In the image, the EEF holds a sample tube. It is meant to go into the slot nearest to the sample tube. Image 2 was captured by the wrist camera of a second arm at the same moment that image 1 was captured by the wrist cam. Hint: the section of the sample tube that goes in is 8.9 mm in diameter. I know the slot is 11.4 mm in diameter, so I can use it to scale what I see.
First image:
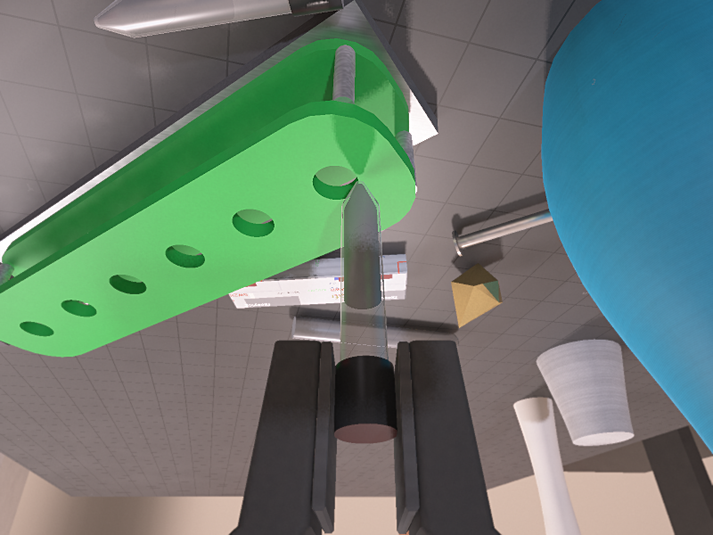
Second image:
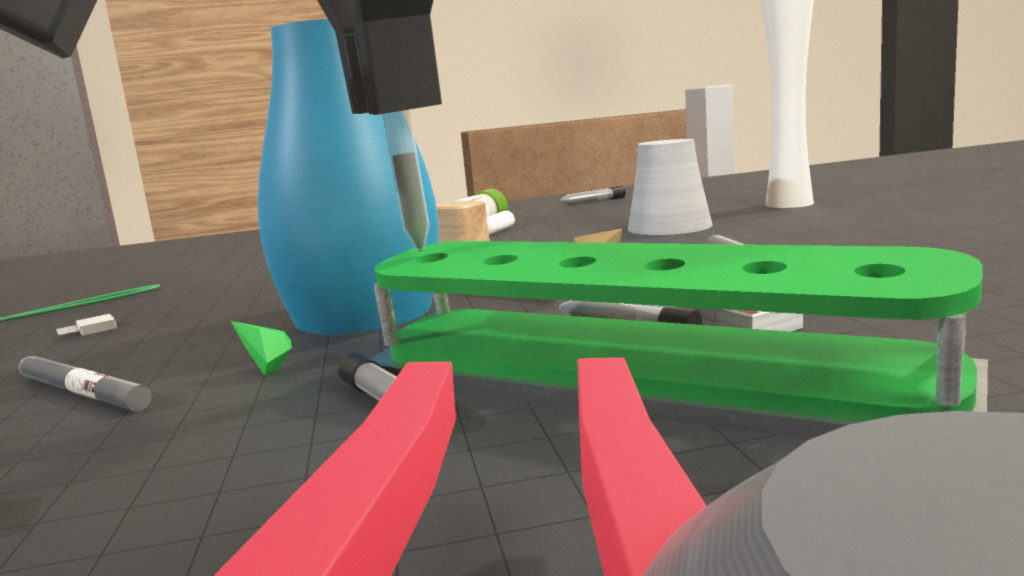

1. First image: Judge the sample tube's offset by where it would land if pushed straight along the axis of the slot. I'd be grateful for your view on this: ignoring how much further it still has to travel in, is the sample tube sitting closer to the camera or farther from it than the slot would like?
closer
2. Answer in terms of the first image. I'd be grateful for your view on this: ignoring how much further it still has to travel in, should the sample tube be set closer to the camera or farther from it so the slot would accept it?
farther
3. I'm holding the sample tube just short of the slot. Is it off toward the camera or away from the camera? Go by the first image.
It's off toward the camera.
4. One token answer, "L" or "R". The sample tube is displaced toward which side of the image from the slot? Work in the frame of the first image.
R
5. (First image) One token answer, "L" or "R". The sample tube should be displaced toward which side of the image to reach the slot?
L
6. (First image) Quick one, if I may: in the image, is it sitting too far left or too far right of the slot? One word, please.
right
